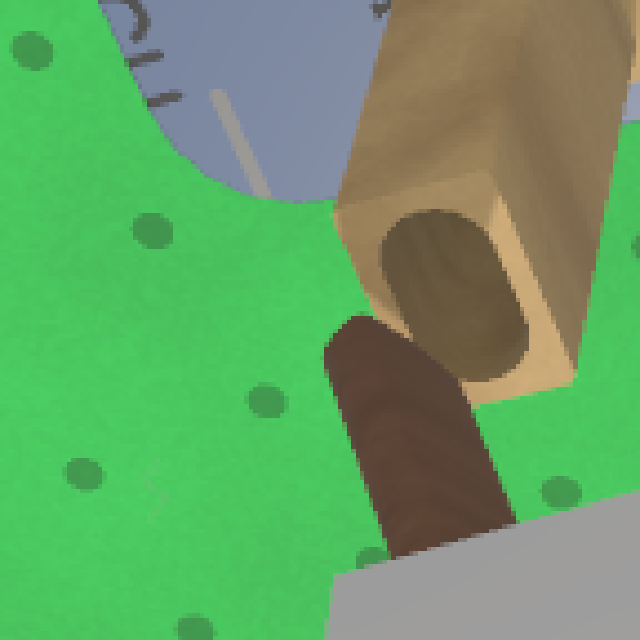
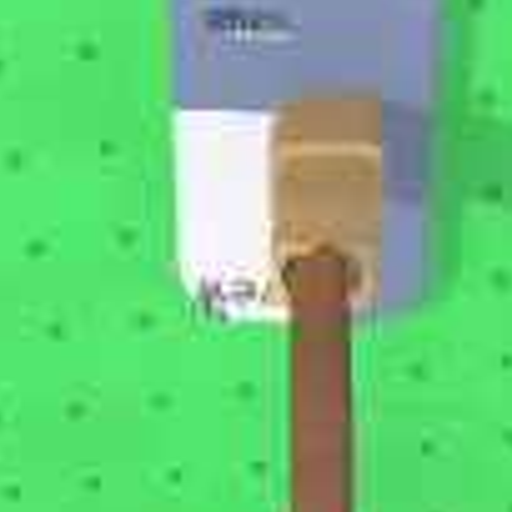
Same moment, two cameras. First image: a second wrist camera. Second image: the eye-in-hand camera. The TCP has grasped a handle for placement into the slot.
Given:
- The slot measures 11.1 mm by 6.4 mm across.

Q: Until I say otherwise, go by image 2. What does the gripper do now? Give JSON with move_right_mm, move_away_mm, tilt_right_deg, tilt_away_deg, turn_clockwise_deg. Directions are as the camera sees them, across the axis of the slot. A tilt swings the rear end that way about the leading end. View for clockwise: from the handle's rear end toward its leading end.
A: {"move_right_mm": 0.6, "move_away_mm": 4.0, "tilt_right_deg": -2, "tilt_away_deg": -19, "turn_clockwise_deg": 32}
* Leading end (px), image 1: (382, 346)
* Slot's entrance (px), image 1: (455, 297)
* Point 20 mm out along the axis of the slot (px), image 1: (404, 516)
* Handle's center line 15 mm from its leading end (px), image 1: (429, 472)
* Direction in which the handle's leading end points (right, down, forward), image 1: [-0.20, -0.49, 0.85]
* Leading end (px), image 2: (318, 253)
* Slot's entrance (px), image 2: (321, 275)
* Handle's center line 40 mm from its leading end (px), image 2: (321, 483)
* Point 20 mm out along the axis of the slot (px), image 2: (318, 337)
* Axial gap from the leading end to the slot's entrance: 2.5 mm
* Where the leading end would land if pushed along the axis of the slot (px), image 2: (318, 246)
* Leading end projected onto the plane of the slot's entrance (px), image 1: (388, 320)
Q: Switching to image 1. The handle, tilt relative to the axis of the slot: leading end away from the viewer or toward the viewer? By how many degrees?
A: Away, 12 degrees
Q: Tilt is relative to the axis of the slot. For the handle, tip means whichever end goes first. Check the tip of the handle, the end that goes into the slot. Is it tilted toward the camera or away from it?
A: Away from it
